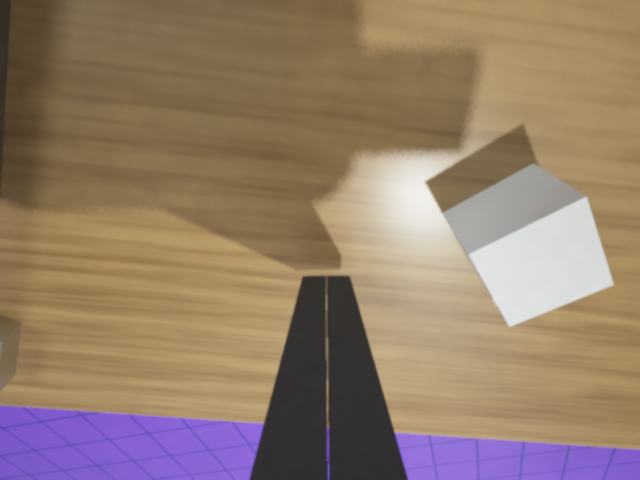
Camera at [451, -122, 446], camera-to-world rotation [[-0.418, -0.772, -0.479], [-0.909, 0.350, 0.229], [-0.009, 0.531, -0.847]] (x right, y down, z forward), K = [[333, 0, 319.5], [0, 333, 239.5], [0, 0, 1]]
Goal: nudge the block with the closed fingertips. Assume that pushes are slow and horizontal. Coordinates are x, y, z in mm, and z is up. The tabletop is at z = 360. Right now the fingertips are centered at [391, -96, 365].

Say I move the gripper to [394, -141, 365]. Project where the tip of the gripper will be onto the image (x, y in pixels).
[471, 220]

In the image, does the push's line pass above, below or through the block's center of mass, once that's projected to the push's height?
Above it

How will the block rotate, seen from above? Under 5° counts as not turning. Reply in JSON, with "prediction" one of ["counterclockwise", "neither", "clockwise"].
{"prediction": "clockwise"}

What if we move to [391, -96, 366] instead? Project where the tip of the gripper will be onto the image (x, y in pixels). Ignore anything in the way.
[326, 281]
